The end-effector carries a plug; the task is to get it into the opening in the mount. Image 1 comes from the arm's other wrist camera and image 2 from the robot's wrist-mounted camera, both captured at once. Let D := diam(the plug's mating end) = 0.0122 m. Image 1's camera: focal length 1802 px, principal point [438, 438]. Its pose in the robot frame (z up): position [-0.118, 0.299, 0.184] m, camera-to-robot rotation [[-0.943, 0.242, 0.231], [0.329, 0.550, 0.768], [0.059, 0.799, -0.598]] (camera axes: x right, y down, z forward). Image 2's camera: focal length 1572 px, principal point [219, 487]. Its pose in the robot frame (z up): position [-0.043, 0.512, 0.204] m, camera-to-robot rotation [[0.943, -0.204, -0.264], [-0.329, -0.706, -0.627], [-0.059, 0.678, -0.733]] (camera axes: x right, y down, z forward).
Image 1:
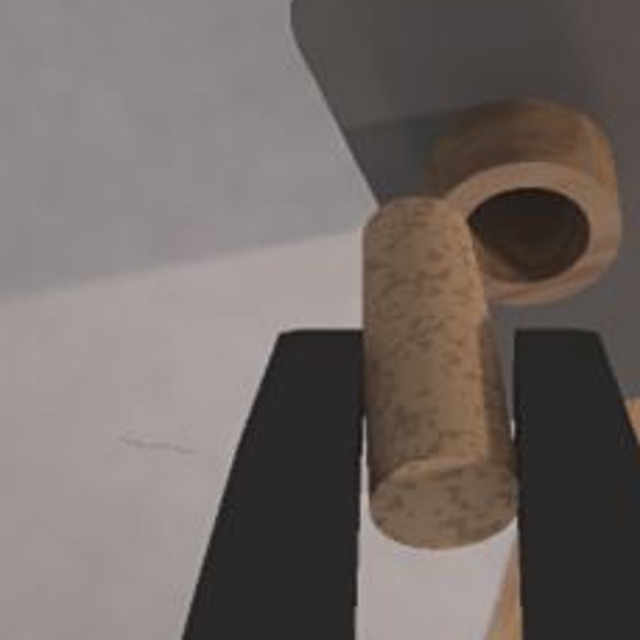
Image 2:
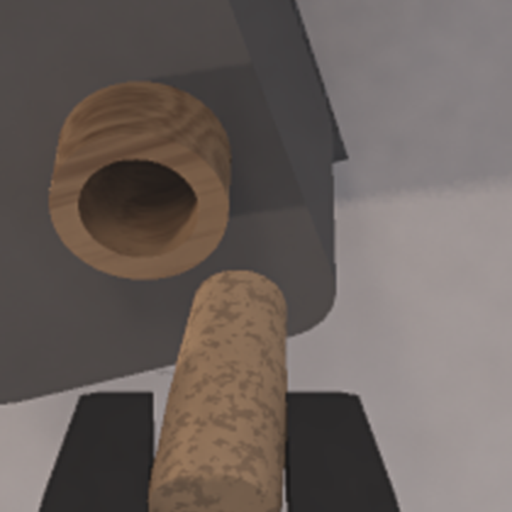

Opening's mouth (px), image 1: [525, 236]
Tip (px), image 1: [415, 235]
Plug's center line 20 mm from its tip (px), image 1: [433, 395]
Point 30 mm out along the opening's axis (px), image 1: [547, 464]
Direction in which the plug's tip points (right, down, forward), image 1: [-0.09, -0.77, 0.63]
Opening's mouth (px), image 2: [138, 209]
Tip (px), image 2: [240, 307]
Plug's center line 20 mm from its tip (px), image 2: [223, 433]
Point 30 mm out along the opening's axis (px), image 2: [117, 402]
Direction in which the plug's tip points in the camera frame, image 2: [0.09, -0.71, 0.70]
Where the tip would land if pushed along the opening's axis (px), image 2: [241, 264]
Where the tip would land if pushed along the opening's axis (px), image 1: [413, 184]
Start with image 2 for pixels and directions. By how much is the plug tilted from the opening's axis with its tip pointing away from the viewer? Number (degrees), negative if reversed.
+1
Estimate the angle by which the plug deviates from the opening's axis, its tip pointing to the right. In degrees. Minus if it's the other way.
+3
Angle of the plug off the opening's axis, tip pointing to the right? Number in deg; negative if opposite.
+3
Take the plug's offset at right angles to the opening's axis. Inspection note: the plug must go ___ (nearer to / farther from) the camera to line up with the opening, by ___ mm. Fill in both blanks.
Nearer to, 6 mm
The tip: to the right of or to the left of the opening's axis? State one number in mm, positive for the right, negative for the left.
+12
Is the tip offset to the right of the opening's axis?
Yes
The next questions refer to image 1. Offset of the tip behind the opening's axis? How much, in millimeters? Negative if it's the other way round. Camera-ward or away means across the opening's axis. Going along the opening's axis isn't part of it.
-8
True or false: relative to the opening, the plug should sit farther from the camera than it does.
True
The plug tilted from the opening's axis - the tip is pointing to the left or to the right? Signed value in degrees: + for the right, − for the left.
-3
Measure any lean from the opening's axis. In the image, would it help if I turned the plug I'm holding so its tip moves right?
Yes
